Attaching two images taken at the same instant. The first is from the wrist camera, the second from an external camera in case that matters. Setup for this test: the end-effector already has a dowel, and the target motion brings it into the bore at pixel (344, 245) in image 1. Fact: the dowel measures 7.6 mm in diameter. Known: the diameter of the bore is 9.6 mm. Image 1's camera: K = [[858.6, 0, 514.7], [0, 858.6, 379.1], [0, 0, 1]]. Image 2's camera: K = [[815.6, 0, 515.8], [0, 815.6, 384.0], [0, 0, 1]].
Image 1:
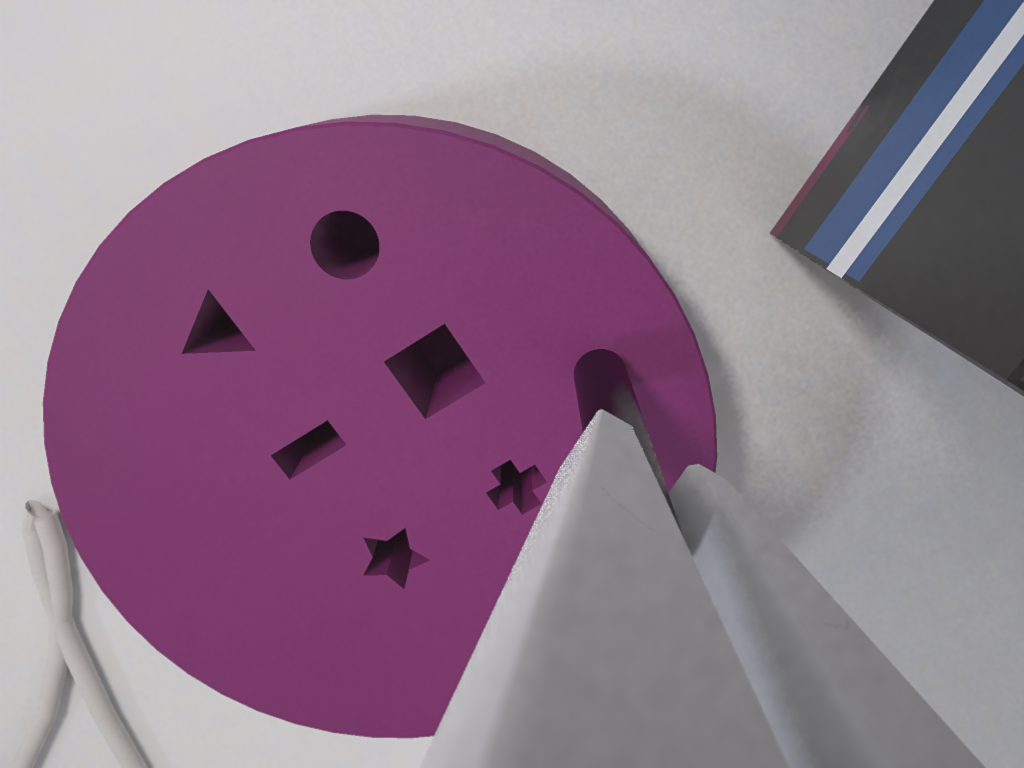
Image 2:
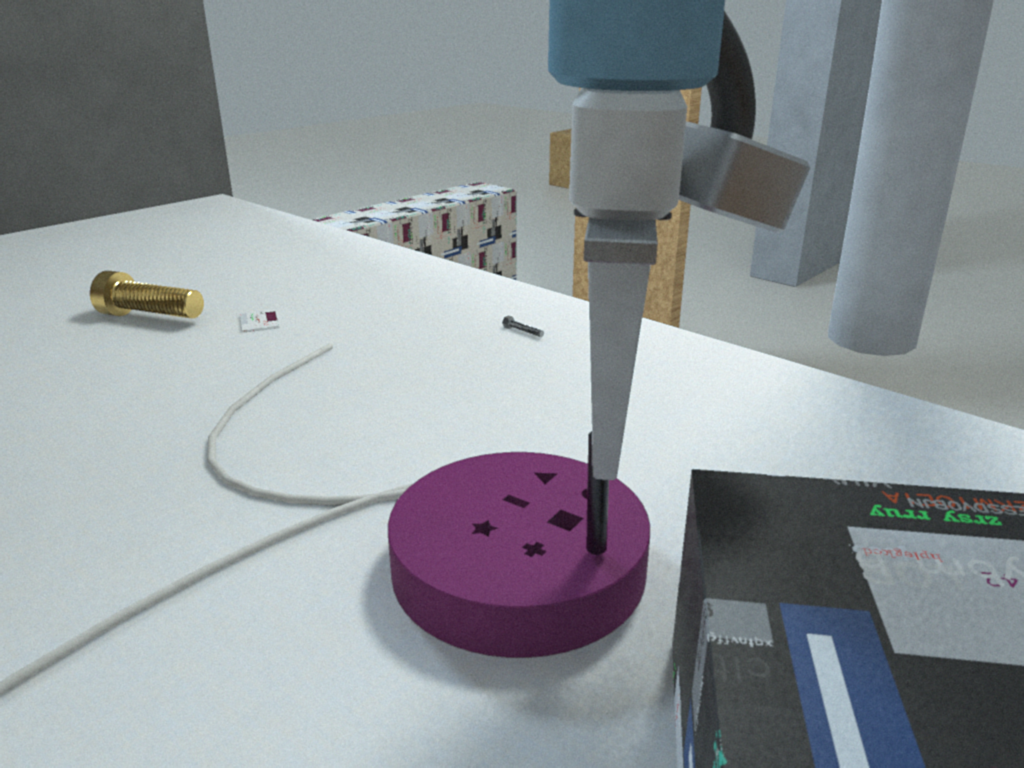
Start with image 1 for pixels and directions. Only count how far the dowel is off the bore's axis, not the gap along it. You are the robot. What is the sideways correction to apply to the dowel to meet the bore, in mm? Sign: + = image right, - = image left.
-36 mm
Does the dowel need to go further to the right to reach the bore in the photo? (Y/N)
N
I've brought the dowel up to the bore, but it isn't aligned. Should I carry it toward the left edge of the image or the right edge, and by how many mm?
The left edge, 36 mm
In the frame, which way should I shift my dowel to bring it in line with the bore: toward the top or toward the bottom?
top
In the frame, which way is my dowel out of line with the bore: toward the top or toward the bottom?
bottom
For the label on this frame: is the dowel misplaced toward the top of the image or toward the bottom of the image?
Bottom
